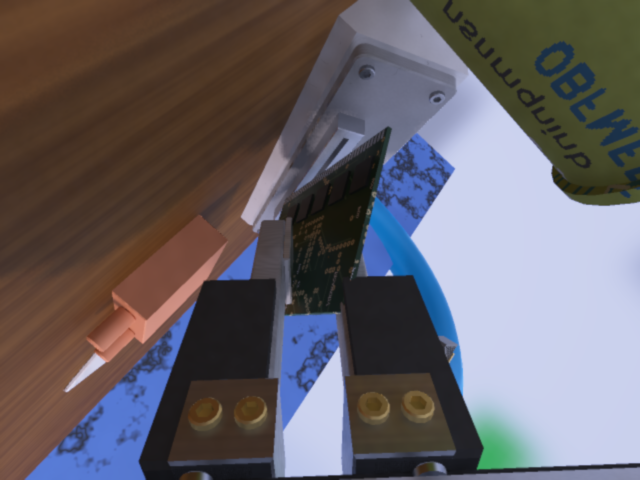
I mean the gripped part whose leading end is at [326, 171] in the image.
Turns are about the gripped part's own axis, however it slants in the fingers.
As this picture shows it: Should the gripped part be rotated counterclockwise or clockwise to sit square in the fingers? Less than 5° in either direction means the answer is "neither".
Counterclockwise

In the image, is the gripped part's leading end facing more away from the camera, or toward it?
Away

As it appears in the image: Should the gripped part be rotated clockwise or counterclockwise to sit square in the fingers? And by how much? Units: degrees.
27° counterclockwise

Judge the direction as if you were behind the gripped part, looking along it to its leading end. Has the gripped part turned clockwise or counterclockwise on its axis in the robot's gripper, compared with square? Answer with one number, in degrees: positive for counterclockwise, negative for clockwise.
-27

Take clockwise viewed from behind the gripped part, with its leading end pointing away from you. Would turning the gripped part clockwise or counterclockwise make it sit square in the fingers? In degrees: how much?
27° counterclockwise
